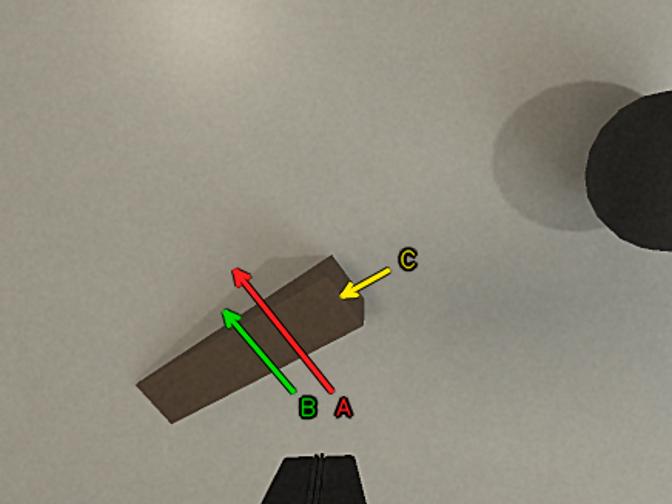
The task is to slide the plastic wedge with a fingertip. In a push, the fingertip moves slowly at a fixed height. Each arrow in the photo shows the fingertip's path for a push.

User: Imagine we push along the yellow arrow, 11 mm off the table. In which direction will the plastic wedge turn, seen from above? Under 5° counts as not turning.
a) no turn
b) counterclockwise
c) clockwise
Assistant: a

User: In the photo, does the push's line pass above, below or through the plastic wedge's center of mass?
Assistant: Through it

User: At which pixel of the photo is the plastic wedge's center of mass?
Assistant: [272, 333]

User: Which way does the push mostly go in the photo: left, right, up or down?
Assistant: left

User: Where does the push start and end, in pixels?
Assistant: From [388, 270] to [343, 295]
